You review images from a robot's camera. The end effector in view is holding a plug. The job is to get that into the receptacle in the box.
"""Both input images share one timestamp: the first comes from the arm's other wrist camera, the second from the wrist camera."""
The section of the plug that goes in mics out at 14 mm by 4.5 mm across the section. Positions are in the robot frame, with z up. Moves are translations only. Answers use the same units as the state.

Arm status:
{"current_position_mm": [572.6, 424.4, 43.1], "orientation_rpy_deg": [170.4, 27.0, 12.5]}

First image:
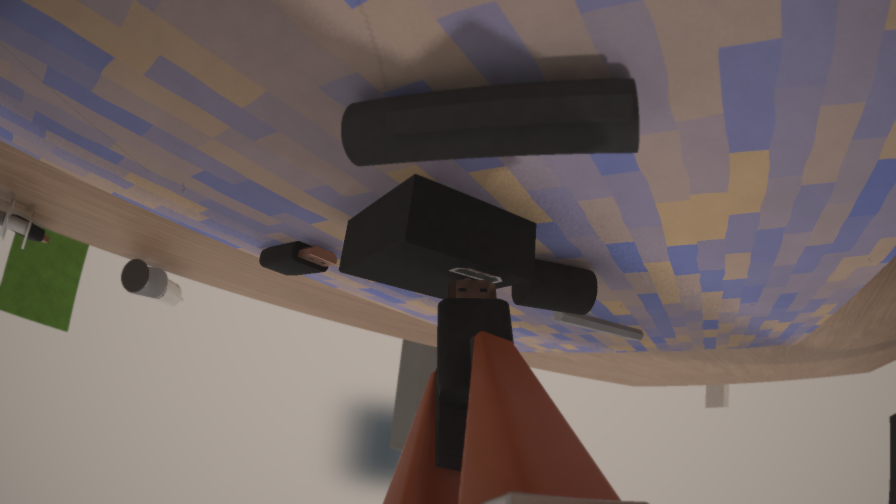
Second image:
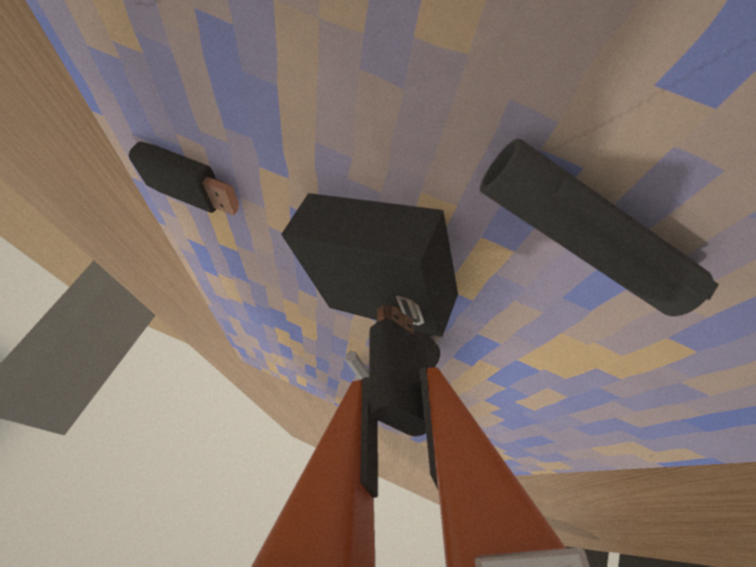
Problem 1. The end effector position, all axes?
[572.6, 424.4, 43.1]
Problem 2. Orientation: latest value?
[170.4, 27.0, 12.5]
